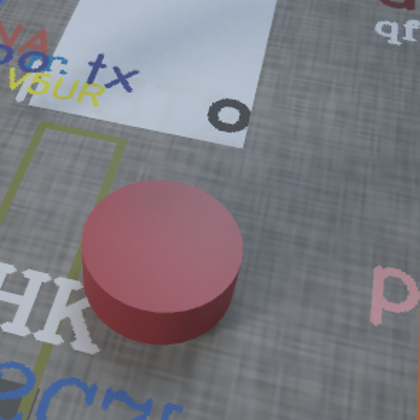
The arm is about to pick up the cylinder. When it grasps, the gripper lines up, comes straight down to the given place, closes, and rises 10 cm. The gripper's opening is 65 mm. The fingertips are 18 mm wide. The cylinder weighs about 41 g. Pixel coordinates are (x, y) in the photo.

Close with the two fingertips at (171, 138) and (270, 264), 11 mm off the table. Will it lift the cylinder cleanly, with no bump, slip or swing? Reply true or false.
false
